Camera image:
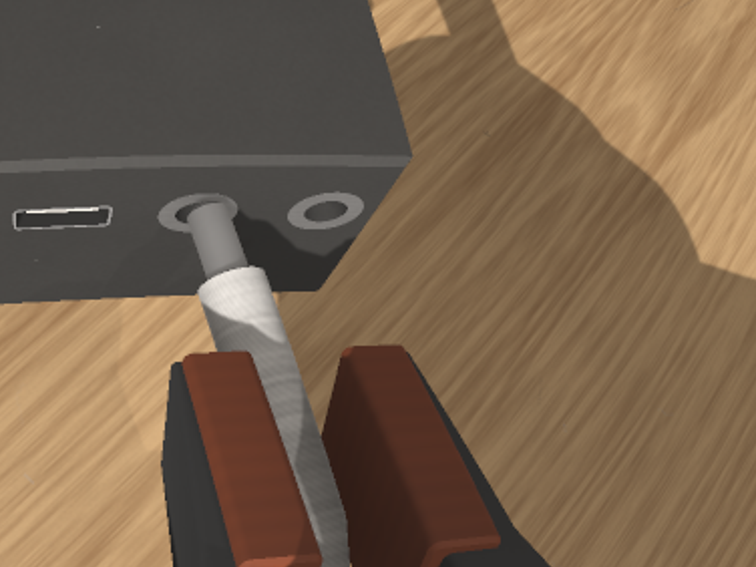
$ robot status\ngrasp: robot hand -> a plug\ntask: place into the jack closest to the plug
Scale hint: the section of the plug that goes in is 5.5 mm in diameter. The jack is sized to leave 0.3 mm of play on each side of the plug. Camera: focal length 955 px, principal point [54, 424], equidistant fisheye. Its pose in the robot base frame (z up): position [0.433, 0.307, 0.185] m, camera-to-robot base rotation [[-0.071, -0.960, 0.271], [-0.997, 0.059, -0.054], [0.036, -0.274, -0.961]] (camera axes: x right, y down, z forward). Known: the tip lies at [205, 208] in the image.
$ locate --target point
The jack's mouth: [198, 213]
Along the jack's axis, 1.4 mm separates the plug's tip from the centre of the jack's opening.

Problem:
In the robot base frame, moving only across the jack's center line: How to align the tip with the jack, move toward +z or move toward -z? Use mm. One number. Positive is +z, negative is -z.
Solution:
-3.9
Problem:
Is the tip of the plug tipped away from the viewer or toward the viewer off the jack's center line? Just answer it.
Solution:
toward
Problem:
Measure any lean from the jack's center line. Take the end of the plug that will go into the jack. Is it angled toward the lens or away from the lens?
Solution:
Toward the lens
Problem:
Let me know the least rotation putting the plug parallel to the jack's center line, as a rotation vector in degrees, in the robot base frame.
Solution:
[0, 0, -10]
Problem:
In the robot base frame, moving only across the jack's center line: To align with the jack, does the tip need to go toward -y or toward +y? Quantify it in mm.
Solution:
+y, 0.1 mm
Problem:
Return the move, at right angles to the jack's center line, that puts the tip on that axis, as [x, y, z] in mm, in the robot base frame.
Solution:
[0.0, 0.1, -3.9]
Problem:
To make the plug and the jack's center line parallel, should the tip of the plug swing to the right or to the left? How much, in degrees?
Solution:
right, 10°
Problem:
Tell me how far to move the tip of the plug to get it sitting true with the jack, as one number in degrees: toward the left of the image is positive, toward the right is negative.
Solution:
-10°
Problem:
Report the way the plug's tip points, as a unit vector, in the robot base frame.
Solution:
[0.98, 0.18, 0.00]
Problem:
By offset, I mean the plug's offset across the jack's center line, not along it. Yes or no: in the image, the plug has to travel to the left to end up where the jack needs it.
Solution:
Yes
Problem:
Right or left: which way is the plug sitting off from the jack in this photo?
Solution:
right
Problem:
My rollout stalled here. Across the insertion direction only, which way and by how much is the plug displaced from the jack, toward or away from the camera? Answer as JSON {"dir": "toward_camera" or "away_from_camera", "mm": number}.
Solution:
{"dir": "toward_camera", "mm": 3.8}
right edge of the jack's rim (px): [220, 210]
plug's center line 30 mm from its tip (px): [278, 424]
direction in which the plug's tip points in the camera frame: [-0.25, -0.93, 0.26]
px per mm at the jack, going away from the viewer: 3.4
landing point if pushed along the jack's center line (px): [203, 199]
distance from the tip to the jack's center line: 3.9 mm
